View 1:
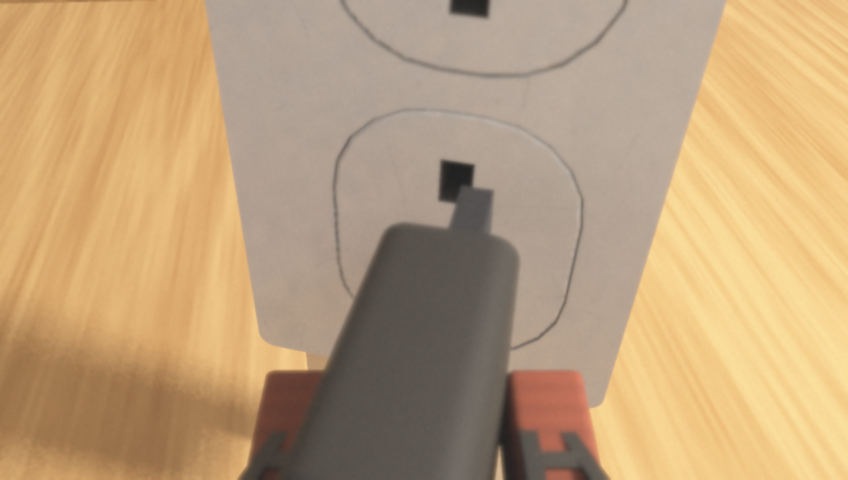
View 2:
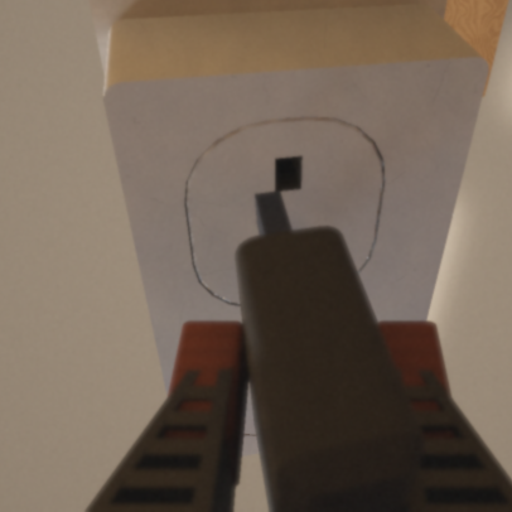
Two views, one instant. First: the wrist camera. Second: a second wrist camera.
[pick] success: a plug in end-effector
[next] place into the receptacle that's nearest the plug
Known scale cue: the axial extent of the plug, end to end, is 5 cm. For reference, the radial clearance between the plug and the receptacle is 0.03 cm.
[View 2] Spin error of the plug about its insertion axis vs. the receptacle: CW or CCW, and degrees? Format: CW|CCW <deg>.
CCW 2

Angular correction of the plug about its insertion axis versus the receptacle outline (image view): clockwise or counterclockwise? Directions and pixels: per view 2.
clockwise

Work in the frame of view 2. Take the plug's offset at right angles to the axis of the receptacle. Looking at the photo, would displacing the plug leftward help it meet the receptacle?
No

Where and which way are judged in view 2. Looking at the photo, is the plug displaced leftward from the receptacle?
Yes

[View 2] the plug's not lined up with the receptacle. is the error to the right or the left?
to the left
